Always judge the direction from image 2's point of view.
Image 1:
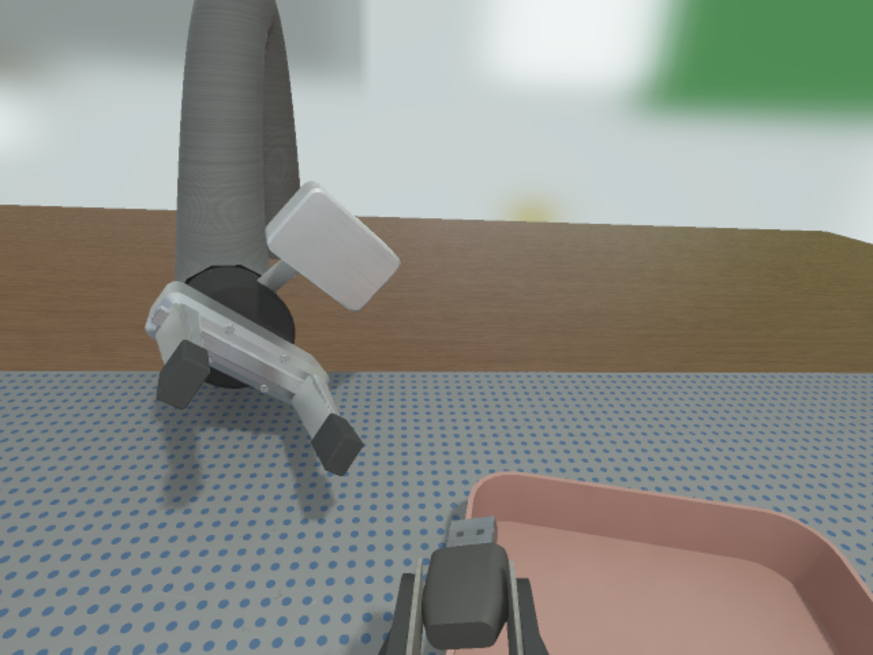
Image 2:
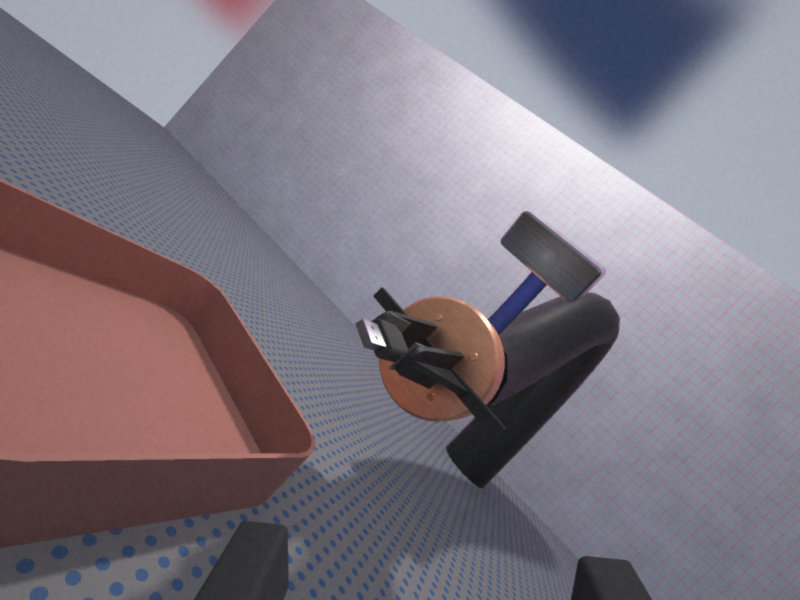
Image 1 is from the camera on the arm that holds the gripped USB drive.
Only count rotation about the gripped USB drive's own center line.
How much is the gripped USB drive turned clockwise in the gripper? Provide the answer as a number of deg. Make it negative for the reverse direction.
15
